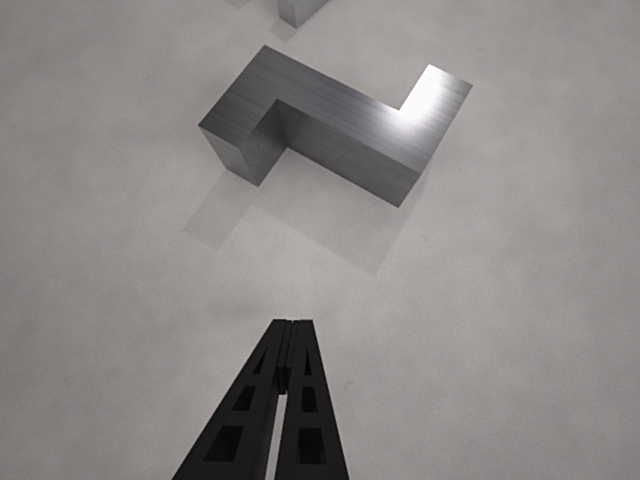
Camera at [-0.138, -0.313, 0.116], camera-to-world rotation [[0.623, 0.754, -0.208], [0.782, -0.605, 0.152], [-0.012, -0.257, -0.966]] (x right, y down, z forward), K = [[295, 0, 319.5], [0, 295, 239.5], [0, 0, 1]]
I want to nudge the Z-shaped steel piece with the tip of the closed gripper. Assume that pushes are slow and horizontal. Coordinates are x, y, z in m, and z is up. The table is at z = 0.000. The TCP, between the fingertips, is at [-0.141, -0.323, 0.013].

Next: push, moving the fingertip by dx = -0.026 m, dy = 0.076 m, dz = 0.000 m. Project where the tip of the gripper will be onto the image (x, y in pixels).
[406, 151]

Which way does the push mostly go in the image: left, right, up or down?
up

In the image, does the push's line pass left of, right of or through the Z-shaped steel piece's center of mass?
Right of it

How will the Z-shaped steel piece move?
It slides, and turns counterclockwise by about 25° (seen from above).

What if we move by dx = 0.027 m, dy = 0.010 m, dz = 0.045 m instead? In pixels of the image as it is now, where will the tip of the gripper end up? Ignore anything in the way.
[408, 433]

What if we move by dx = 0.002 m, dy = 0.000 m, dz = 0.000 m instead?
[297, 338]

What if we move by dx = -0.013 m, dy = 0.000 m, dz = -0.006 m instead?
[272, 301]
